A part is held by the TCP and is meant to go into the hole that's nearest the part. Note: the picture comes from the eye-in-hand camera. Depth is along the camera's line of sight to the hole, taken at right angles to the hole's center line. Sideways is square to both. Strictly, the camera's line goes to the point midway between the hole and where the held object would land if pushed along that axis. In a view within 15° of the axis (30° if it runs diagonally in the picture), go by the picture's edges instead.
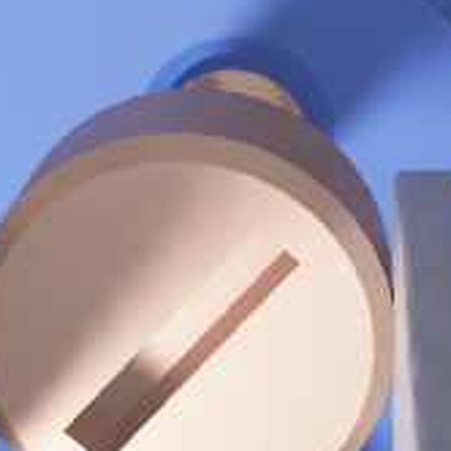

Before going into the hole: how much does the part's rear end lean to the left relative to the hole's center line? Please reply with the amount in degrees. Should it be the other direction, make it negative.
-1
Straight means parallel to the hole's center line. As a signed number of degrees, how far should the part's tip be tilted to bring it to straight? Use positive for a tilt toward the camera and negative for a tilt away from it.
+6°
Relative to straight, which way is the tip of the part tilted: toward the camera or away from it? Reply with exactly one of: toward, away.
away
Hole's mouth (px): x=237, y=132
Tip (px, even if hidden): x=234, y=141
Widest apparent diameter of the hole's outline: 160 px
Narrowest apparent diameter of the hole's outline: 148 px
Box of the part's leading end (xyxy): [163, 72, 305, 209]
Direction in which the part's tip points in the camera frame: [0.00, -0.27, 0.96]
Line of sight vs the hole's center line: 21°
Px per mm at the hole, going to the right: 9.8
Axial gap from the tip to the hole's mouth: 2 mm
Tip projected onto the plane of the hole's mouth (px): x=237, y=134
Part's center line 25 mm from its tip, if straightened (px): x=198, y=239
